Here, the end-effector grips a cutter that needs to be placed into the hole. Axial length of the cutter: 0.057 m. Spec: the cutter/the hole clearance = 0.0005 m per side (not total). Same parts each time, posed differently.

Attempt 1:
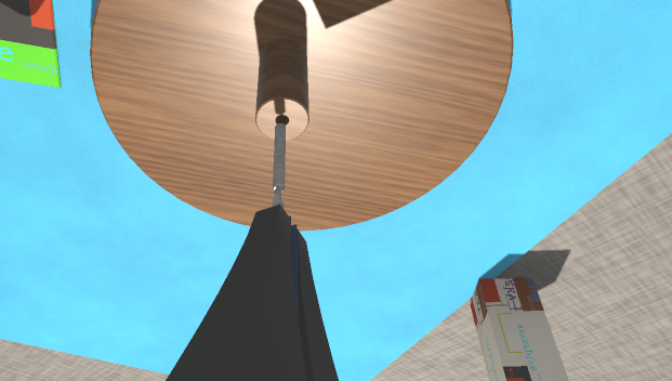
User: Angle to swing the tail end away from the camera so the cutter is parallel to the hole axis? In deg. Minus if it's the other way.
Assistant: 1
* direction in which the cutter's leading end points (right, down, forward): [0.03, -0.73, 0.68]

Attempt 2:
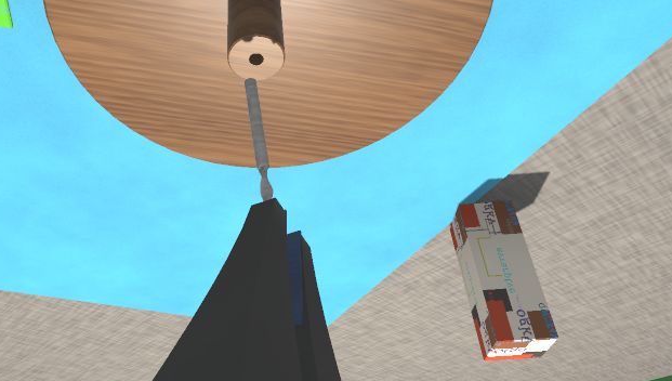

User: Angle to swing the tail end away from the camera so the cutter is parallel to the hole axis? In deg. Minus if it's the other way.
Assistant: -12
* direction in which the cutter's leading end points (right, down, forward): [-0.14, -0.92, 0.37]

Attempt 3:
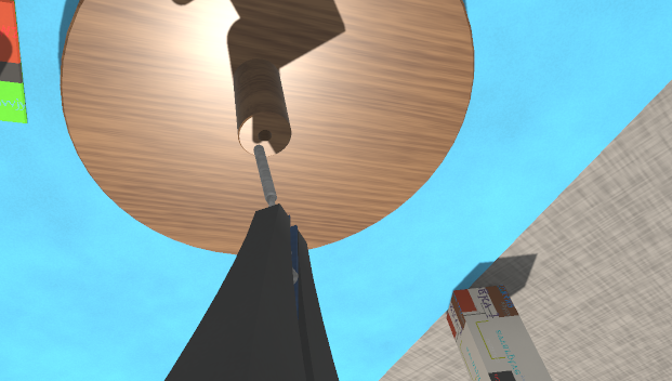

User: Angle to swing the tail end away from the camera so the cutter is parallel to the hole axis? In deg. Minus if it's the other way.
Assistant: 6
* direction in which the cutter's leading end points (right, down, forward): [-0.15, -0.60, 0.79]

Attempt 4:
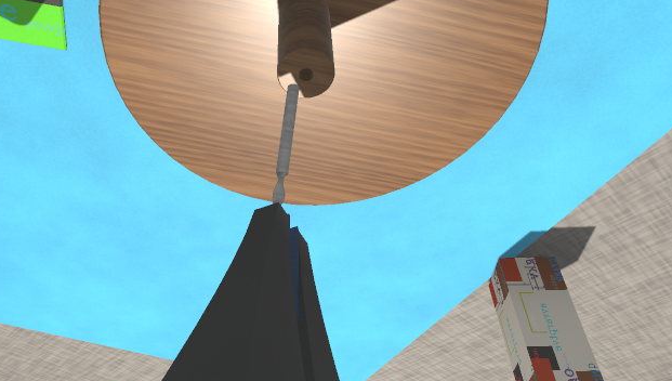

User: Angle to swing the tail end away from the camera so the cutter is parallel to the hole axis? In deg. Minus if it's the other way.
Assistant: -20
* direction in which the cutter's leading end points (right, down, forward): [0.13, -0.92, 0.36]

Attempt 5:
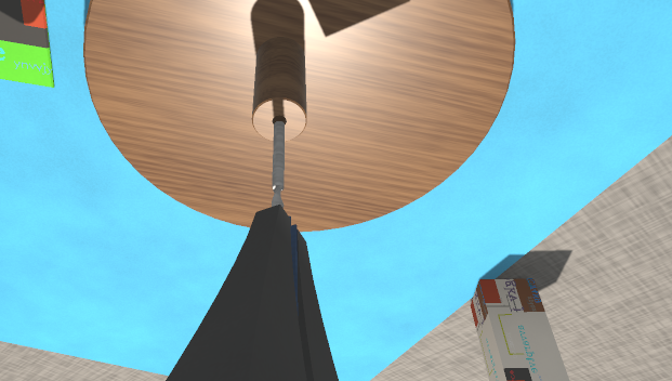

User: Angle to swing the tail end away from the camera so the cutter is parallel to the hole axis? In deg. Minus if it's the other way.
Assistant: 0
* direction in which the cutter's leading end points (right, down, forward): [0.02, -0.74, 0.67]

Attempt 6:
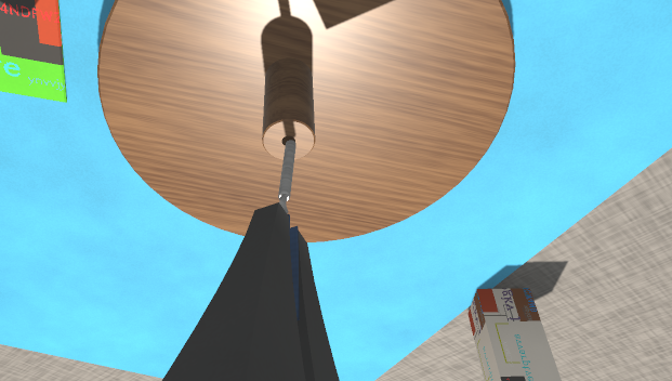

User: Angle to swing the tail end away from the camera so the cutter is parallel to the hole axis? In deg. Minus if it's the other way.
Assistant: 8
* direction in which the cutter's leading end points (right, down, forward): [0.09, -0.64, 0.76]

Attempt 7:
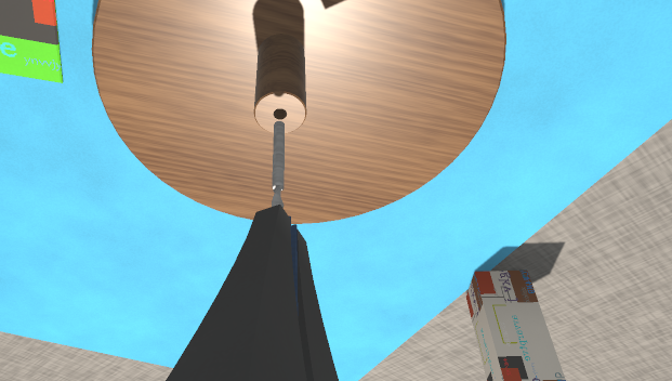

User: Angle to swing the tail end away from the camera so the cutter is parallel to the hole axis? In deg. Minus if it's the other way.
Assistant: 0
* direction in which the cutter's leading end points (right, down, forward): [0.02, -0.74, 0.67]

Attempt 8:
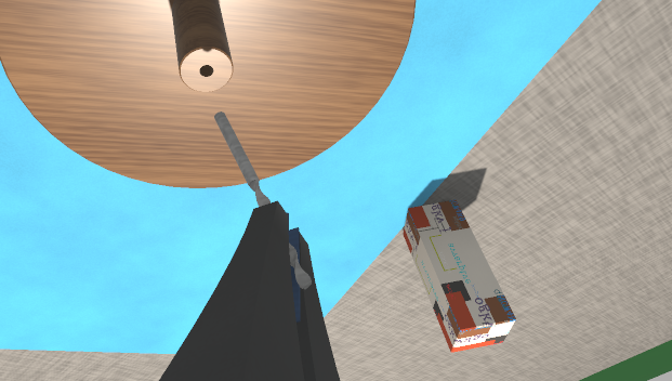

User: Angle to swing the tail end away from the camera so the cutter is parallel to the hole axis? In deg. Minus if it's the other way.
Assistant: -4
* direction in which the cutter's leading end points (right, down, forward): [-0.39, -0.75, 0.53]
